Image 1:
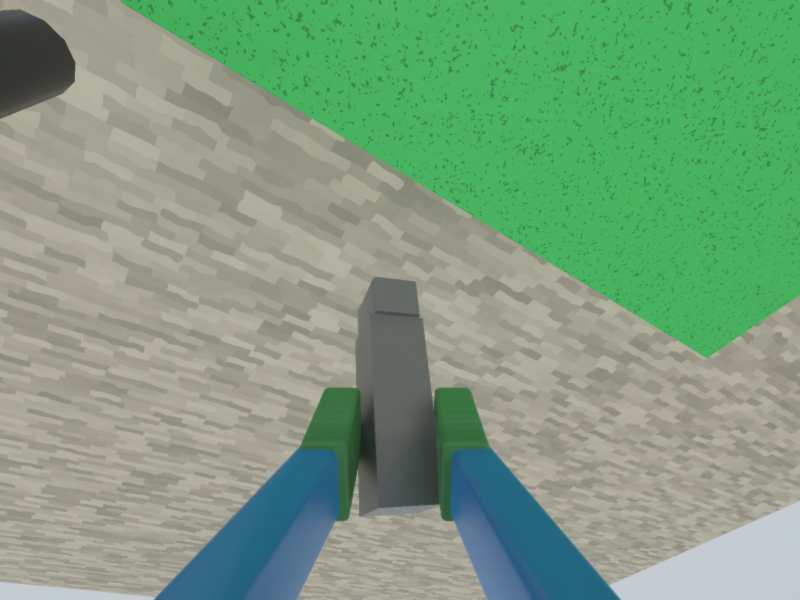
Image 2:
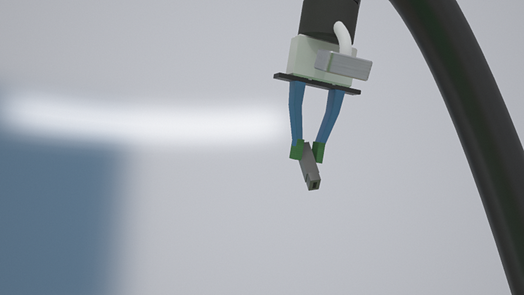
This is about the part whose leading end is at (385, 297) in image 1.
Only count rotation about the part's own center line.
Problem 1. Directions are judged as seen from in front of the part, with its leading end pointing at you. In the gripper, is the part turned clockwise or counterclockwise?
counterclockwise
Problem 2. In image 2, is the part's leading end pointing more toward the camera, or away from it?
toward
